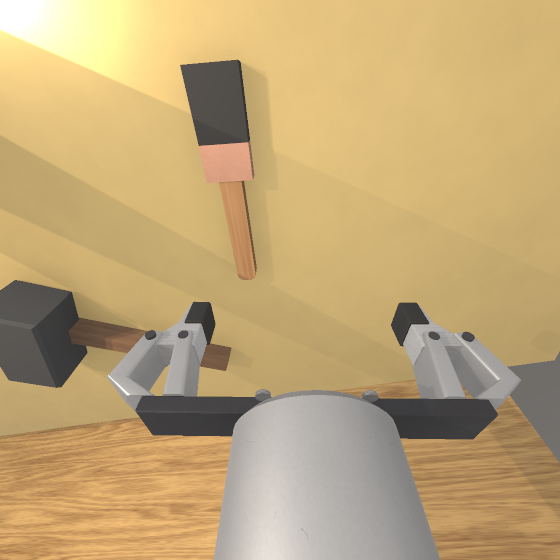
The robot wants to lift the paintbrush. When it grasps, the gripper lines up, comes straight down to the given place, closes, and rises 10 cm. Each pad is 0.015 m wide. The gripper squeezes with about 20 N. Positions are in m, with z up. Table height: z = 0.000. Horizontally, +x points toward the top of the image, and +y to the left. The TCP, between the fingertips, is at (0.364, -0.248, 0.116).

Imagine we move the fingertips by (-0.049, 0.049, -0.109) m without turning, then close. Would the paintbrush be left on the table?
No.
